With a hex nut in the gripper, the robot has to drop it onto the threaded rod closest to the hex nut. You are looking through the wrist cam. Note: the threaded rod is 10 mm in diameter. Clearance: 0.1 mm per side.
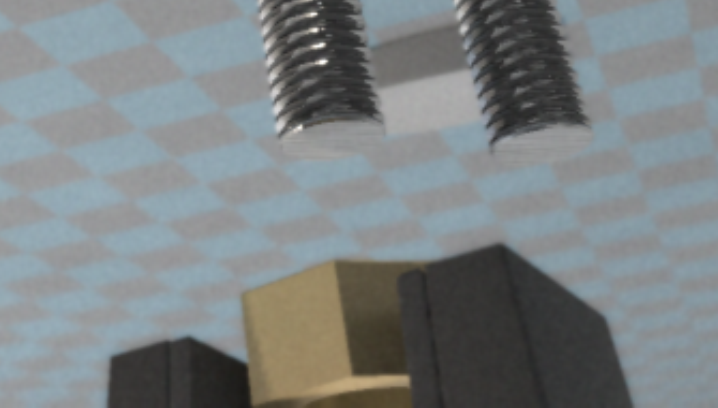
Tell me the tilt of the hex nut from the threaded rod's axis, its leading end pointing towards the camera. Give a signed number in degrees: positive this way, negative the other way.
-1
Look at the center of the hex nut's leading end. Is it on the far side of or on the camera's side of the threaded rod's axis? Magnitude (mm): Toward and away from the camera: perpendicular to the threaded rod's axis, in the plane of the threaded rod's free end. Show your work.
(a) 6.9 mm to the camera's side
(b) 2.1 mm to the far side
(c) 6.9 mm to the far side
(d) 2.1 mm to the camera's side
Leading end at (350, 292), threaded rod at (333, 141)
Gap along the axis ≈ 15.3 mm
Pushed straight on, it lands at (320, 113)
Its miss has a component of 30.3 px towards the camera
Scale that way ≈ 4.41 px/mm
Offset = 30.3 / 4.41 = 6.9 mm
So: a
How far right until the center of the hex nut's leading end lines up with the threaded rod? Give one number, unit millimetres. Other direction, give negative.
+0.7
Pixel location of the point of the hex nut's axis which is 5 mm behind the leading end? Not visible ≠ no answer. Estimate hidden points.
(360, 357)
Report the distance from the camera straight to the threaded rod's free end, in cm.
12.4 cm
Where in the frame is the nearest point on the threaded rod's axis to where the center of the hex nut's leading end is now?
(362, 314)
